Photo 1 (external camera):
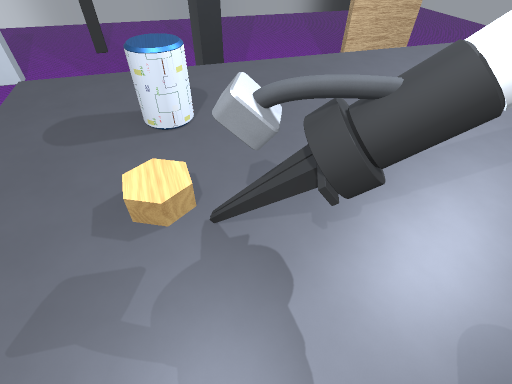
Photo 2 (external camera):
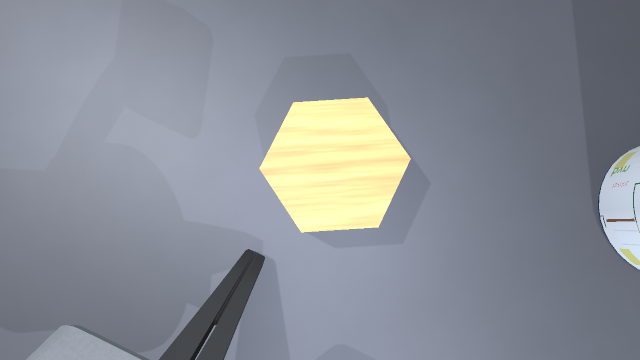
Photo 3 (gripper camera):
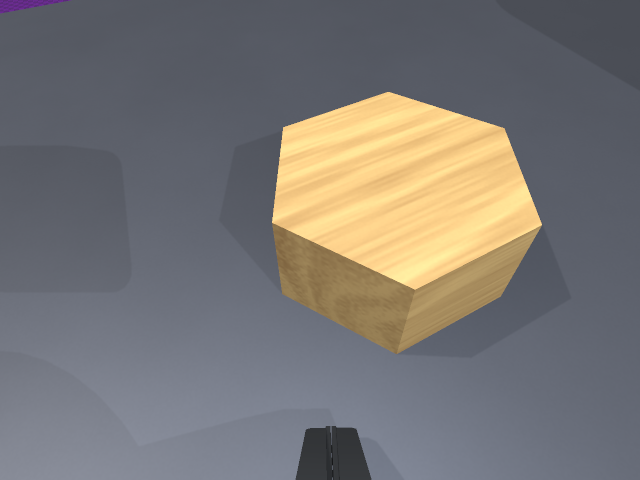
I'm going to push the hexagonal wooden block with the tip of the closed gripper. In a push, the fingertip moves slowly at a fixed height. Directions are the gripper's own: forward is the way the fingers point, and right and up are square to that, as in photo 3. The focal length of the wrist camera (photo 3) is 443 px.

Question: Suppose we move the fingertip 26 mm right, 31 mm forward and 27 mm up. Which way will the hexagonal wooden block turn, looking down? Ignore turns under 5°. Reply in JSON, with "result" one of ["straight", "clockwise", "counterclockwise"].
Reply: {"result": "counterclockwise"}

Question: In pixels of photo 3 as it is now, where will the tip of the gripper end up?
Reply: (419, 284)

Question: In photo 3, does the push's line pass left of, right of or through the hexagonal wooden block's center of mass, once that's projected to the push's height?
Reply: Right of it
